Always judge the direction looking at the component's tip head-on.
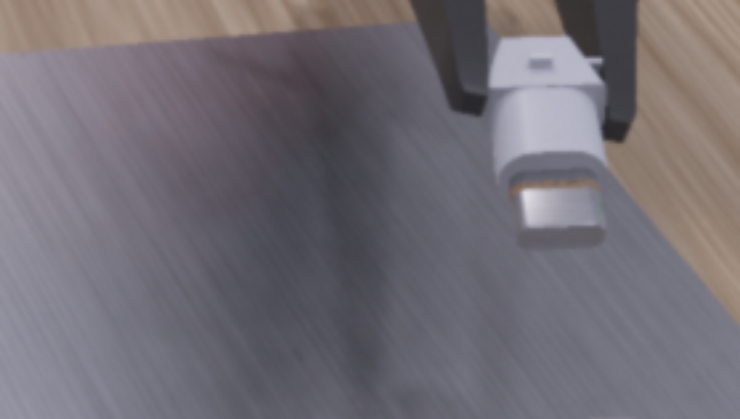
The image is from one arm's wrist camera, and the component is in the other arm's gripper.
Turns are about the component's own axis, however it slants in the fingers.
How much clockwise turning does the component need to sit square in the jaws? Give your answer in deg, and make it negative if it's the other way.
16
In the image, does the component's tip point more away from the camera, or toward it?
Toward
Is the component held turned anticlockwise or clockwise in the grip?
Anticlockwise
